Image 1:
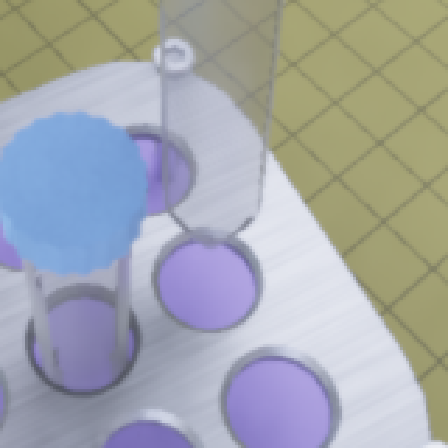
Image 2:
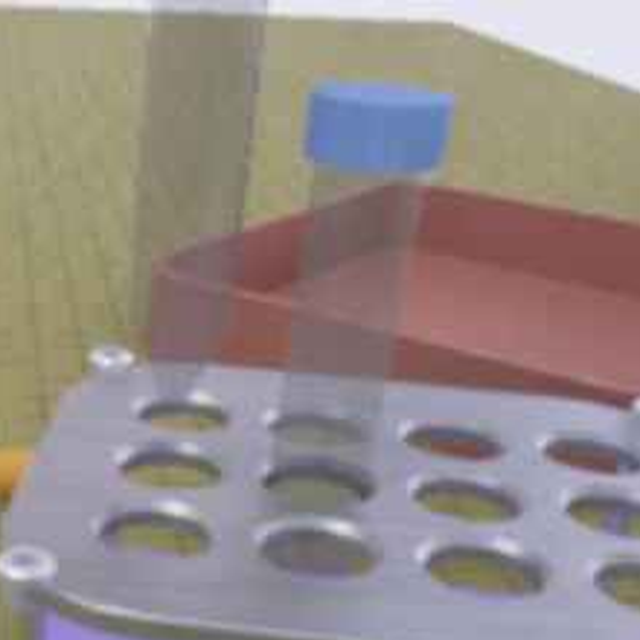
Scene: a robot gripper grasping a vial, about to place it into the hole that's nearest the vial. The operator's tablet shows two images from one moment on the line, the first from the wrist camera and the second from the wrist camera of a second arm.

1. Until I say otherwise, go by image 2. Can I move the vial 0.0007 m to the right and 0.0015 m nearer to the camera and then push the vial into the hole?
Not yet. That move goes the wrong way. Tilt the vial's rear end 5.5° further from the camera, pivoting on its bottom. Move the vial 0.0007 m to the right and 0.0015 m further from the camera. Then push it straight in.
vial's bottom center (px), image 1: (211, 239)
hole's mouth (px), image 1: (207, 278)
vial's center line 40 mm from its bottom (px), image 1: (218, 46)
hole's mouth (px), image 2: (171, 464)
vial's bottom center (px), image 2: (172, 401)
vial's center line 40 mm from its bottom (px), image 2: (203, 53)
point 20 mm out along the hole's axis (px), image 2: (186, 312)
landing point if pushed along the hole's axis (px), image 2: (166, 468)
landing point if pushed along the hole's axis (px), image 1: (206, 267)
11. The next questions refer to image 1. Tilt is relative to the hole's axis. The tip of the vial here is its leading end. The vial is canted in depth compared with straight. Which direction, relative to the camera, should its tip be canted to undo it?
Away from the camera
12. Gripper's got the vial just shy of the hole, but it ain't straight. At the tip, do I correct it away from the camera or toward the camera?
Away
